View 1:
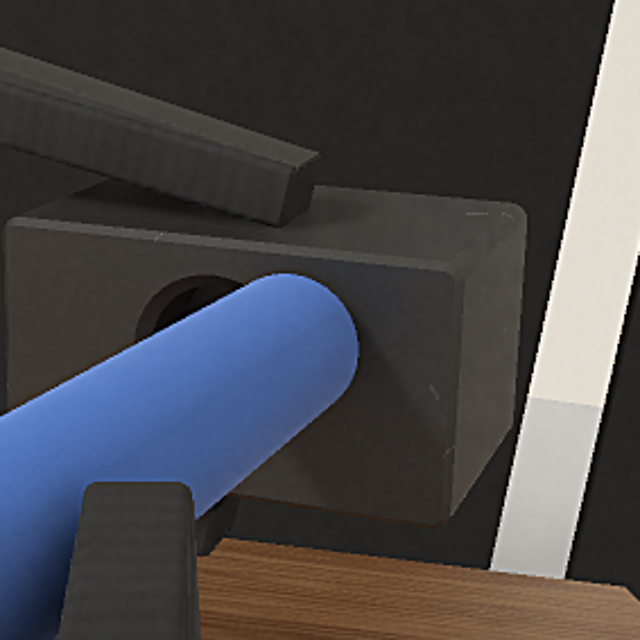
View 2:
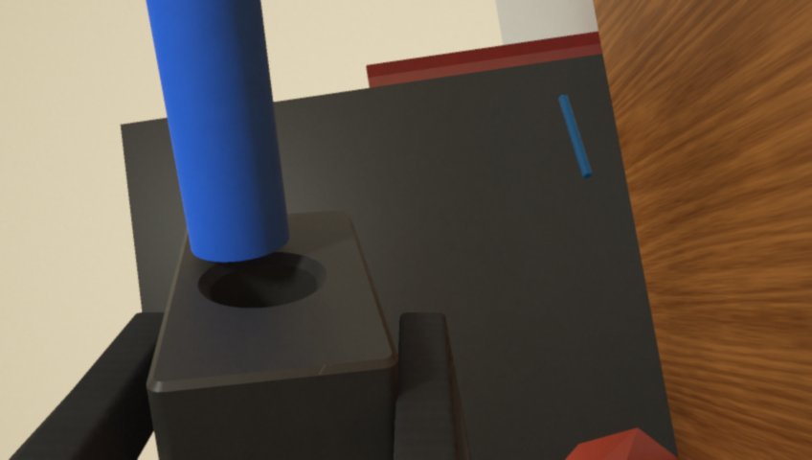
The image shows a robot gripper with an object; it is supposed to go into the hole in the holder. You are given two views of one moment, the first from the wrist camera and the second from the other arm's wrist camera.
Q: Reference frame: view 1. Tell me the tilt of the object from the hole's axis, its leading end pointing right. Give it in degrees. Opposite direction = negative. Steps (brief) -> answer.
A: Leading end at (288, 345)
50 mm back along its center line: (98, 474)
If it were straight, that would be at (91, 504)
The difference has a component of 8.2 px right
At about 11.04 px/mm, that's 8.2 / 11.04 = 0.7 mm
Its tail end leans asin(0.7 / 50) = 1° that way, so its leading end points left
Answer: -1
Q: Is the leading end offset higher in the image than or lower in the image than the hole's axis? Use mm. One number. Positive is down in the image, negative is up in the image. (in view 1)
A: -3.2
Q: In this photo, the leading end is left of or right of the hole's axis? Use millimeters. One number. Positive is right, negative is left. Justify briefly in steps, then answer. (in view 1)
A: Leading end at (288, 345), hole at (212, 358)
Gap along the axis ≈ 2.2 mm
Pushed straight in, it lands at (294, 340)
Its miss has a component of 82.7 px right
Scale that way ≈ 8.36 px/mm
Offset = 82.7 / 8.36 = 9.9 mm
Answer: 9.9
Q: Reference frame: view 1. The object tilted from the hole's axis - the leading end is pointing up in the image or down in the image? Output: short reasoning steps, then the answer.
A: Leading end at (288, 345)
50 mm back along its center line: (98, 474)
If it were straight, that would be at (91, 504)
The difference has a component of 30.0 px up in the image
At about 11.3 px/mm, that's 30.0 / 11.3 = 2.7 mm
Its tail end leans asin(2.7 / 50) = 3° that way, so its leading end points down in the image
Answer: down
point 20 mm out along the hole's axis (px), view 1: (141, 411)
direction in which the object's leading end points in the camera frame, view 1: [0.34, -0.21, 0.92]
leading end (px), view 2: (241, 241)
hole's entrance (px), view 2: (263, 277)
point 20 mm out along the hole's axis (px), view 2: (253, 153)
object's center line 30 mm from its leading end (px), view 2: (213, 58)
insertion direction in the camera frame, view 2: [-0.01, 0.92, 0.38]
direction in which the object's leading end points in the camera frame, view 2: [0.05, 0.92, 0.38]
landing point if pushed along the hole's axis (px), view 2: (242, 253)
